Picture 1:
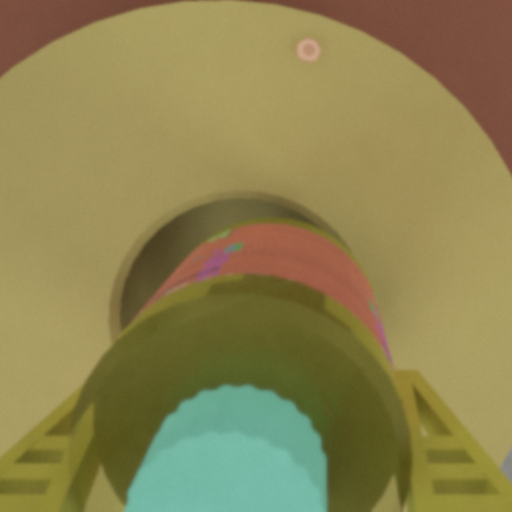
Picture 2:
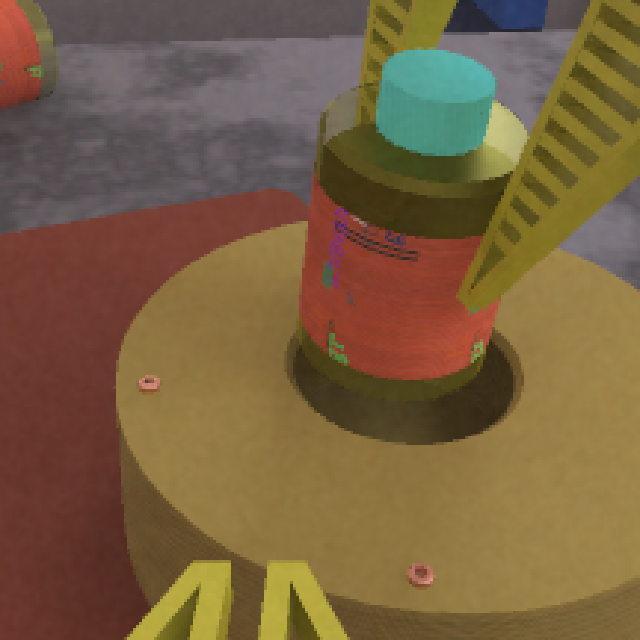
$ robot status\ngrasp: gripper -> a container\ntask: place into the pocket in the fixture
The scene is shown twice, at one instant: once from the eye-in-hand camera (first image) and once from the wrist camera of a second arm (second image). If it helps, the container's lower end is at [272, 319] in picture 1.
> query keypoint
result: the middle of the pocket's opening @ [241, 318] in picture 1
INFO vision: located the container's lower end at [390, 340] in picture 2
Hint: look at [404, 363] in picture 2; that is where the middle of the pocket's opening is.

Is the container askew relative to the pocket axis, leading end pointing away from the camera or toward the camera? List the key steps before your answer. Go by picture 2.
Leading end at [390, 340]
50 mm back along its center line: [422, 167]
If it were straight, that would be at [410, 156]
The difference has a component of 8.2 px toward the camera
At about 2.09 px/mm, that's 8.2 / 2.09 = 3.9 mm
Its back end leans asin(3.9 / 50) = 4° that way, so its leading end points away from the camera
Answer: away
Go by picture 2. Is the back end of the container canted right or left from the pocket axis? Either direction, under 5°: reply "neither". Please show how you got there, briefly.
Leading end at [390, 340]
50 mm back along its center line: [422, 167]
If it were straight, that would be at [410, 156]
The difference has a component of 13.2 px right
At about 4.66 px/mm, that's 13.2 / 4.66 = 2.8 mm
Its back end leans asin(2.8 / 50) = 3° that way, so its leading end points left
Answer: neither
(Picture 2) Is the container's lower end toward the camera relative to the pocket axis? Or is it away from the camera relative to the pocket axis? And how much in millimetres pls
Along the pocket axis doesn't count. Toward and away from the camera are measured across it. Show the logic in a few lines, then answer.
Picture 2: leading end at [390, 340], pocket at [404, 363]
Picture 1: leading end at [272, 319], pocket at [241, 318]
Let g be the gap along the axis, d the offset away from picture 2's camera, and s the offset to the right in picture 2
s ≈ -4.1 mm
In picture 2 it looks 5.1 mm out along the axis: 0.79 g + 0.61 d + 0.01 s = 5.1
In picture 1 it looks 6.9 mm across the axis (right is positive): 0.88 d - 0.48 s = 6.9
Solving: g = 2.2 mm, d = 5.6 mm
Answer: away, 5.6 mm
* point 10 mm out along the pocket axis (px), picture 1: [239, 333]
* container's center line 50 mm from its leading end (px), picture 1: [246, 431]
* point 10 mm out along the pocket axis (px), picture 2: [408, 330]
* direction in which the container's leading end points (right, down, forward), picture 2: [-0.11, 0.78, 0.62]
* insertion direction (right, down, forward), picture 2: [-0.07, 0.83, 0.55]
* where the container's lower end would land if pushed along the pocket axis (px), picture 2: [389, 347]
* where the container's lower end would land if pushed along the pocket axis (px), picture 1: [272, 315]
